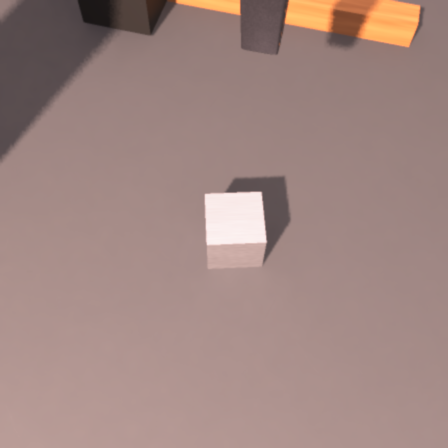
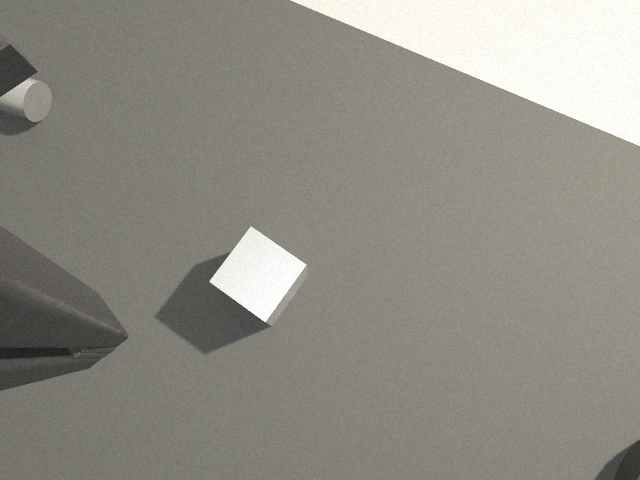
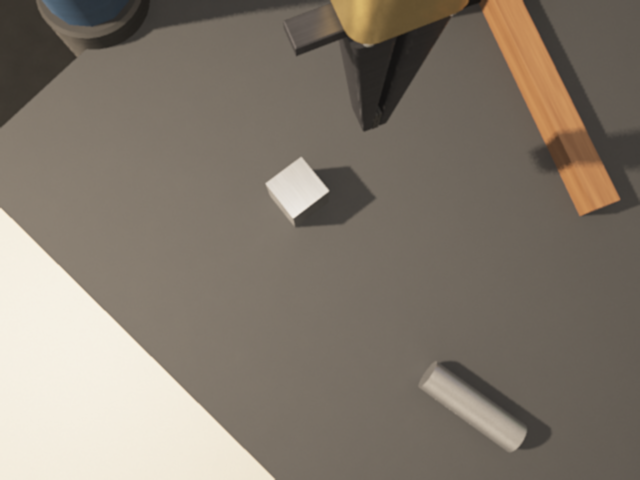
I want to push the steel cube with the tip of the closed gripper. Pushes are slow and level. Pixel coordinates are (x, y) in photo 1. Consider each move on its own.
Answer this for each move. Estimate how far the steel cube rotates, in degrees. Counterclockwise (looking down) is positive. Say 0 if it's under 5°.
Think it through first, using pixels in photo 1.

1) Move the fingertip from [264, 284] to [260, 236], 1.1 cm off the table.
Center of mass: [234, 231]
Looking along the push, its line passes 1.6 cm right of the center of mass.
Pushing on the right turns it counterclockwise.
Answer: 48

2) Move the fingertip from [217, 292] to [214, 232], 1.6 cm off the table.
Center of mass: [234, 231]
Looking along the push, its line passes 1.2 cm left of the center of mass.
Pushing on the left turns it clockwise.
Answer: -38

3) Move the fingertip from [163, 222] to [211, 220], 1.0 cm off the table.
Center of mass: [234, 231]
Looking along the push, its line passes 1.1 cm left of the center of mass.
Pushing on the left turns it clockwise.
Answer: -19

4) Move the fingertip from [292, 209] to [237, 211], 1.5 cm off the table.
Center of mass: [234, 231]
Looking along the push, its line passes 1.5 cm right of the center of mass.
Pushing on the right turns it counterclockwise.
Answer: 40

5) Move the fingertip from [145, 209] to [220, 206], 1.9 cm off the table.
Center of mass: [234, 231]
Looking along the push, its line passes 1.6 cm left of the center of mass.
Pushing on the left turns it clockwise.
Answer: -30

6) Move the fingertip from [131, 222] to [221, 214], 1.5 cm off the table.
Center of mass: [234, 231]
Looking along the push, its line passes 1.3 cm left of the center of mass.
Pushing on the left turns it clockwise.
Answer: -28

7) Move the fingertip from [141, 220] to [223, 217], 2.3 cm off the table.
Center of mass: [234, 231]
Looking along the push, its line passes 0.7 cm left of the center of mass.
Pushing on the left turns it clockwise.
Answer: -18
